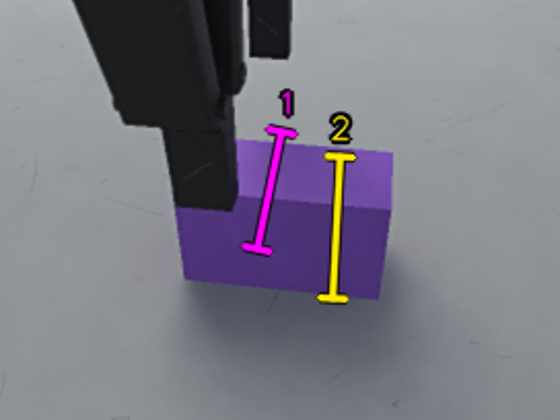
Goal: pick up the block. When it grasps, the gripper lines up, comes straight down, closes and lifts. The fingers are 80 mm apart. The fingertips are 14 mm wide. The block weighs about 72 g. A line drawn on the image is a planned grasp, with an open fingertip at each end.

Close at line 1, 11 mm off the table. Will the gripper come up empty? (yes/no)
yes
